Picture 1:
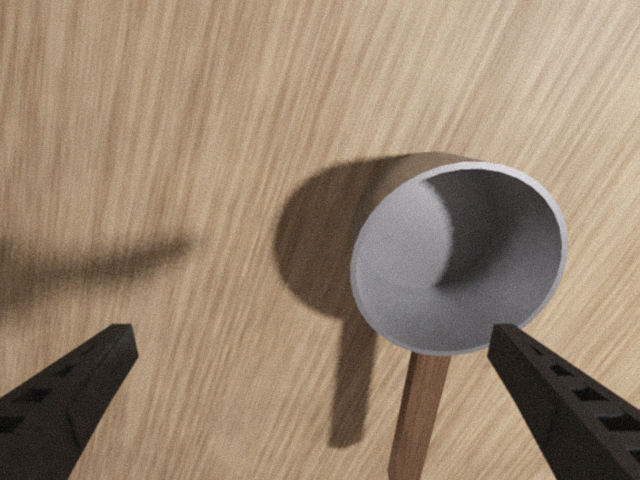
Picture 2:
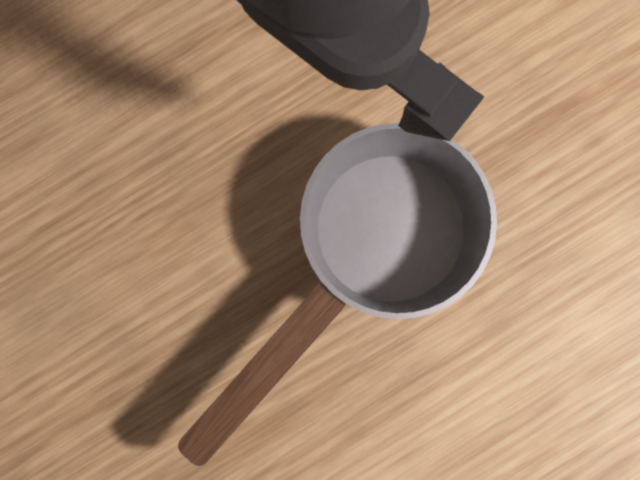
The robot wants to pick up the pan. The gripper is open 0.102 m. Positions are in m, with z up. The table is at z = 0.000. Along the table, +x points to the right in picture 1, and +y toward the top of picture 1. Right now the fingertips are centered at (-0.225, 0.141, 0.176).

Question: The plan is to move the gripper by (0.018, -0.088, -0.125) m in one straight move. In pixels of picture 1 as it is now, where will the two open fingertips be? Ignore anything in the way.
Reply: (266, 331) and (417, 331)

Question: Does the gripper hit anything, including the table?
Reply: Yes.
